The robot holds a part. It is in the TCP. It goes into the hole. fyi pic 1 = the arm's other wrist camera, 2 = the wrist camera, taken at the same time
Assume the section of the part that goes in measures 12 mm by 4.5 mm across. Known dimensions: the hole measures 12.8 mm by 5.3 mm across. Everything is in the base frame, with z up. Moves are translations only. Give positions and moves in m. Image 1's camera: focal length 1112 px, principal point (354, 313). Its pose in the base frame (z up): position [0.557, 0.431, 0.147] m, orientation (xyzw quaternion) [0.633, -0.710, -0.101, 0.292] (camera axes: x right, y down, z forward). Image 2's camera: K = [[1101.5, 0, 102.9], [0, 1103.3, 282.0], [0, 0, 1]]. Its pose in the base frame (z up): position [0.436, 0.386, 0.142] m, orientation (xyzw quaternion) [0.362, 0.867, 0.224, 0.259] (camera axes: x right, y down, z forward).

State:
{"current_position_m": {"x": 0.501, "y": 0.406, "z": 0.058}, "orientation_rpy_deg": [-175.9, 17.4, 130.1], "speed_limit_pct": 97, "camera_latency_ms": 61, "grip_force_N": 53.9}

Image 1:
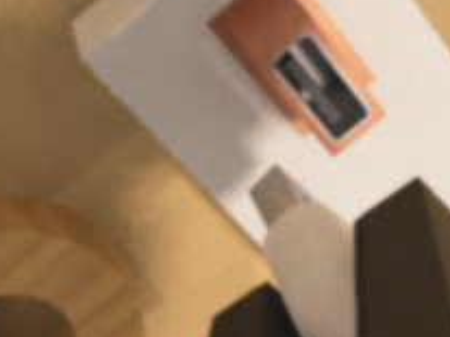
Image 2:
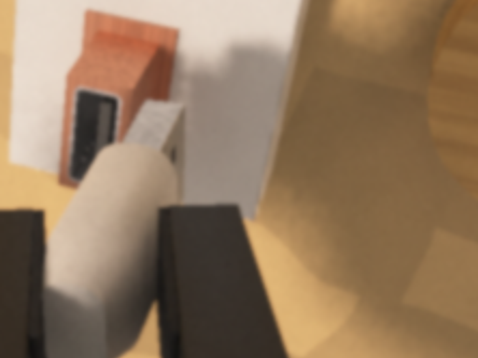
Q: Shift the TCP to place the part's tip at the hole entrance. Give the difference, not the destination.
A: {"x": 0.010, "y": -0.005, "z": -0.008}

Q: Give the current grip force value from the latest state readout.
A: 53.9 N
